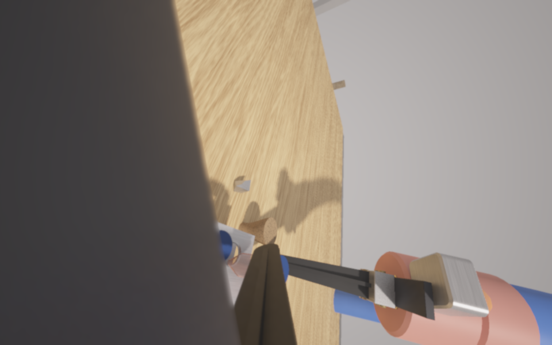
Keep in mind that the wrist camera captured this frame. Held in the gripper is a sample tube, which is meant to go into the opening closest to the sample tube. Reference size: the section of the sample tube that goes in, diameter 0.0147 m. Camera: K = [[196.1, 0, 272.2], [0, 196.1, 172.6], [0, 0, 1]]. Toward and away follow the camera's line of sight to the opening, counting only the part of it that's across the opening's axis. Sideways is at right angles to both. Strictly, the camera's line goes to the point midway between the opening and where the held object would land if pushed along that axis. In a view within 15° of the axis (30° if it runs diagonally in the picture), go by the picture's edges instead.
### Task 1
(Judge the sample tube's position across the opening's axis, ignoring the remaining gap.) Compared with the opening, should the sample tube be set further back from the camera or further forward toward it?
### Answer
Further back
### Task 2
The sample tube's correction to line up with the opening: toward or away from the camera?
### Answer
Away
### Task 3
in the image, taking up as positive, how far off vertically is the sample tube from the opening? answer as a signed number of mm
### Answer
-5.9 mm
